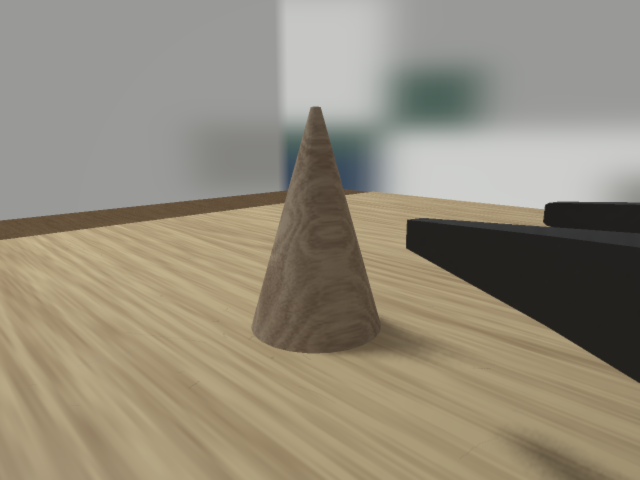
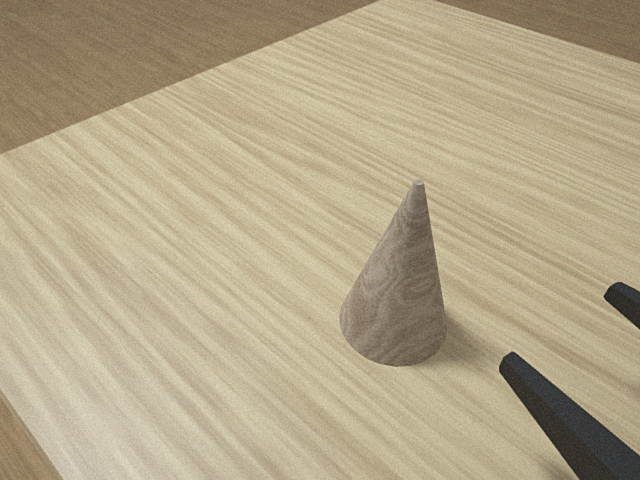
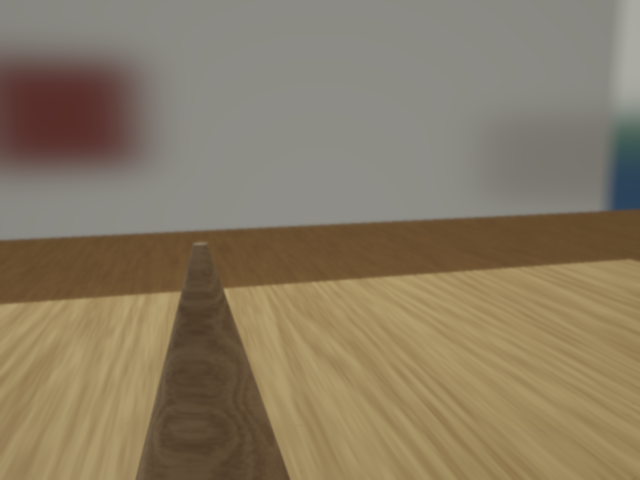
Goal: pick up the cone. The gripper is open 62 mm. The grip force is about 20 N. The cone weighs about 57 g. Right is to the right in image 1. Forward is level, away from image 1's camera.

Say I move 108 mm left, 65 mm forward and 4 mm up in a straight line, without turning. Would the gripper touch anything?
Yes.
